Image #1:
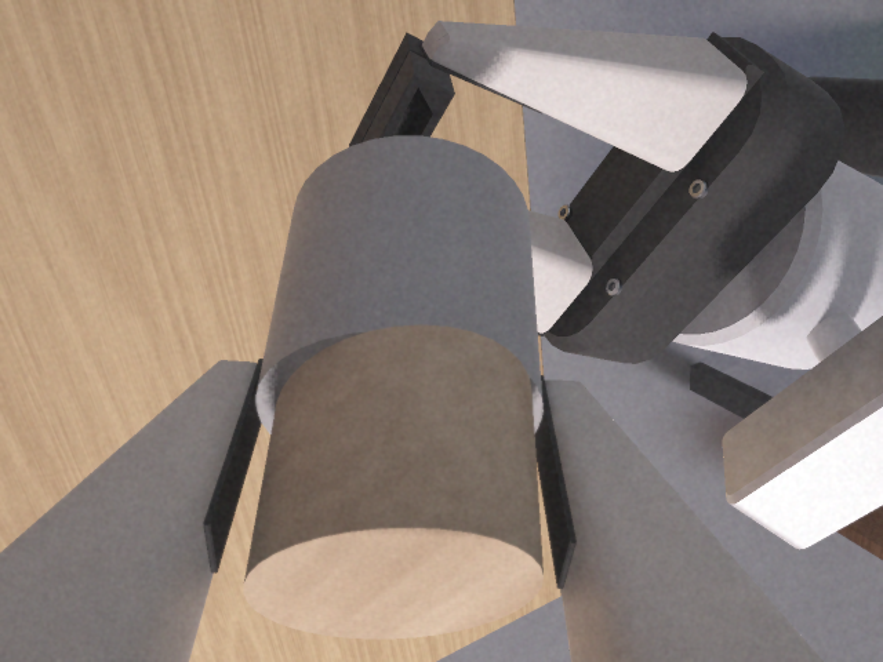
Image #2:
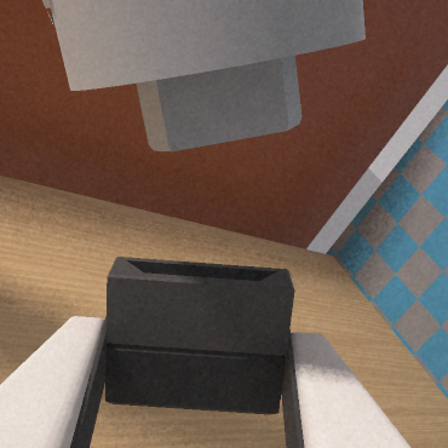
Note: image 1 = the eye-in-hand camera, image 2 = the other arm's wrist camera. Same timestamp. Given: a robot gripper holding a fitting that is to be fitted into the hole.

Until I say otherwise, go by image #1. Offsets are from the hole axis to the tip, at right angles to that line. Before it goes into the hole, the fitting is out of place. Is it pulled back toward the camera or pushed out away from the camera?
Pulled back

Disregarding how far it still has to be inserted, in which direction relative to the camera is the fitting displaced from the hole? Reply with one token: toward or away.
toward

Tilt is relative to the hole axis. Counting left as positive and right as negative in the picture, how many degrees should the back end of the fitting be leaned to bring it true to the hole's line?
-8°

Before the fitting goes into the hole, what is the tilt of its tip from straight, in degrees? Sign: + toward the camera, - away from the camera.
+11°

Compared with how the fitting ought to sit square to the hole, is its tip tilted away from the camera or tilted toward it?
Toward it
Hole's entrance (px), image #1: (400,146)
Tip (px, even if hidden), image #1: (413,190)
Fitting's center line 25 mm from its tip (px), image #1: (407,296)
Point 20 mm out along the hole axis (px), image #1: (406,196)
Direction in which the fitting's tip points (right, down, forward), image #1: [0.02, -0.80, 0.59]
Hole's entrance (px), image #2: (202,271)
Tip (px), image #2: (228,139)
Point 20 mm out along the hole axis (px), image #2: (211,147)
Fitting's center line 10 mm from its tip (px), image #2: (217,69)
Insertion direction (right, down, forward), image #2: [-0.08, 0.93, 0.37]
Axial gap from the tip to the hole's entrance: 21 mm
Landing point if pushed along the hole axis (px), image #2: (217,272)
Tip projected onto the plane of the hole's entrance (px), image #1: (406,136)
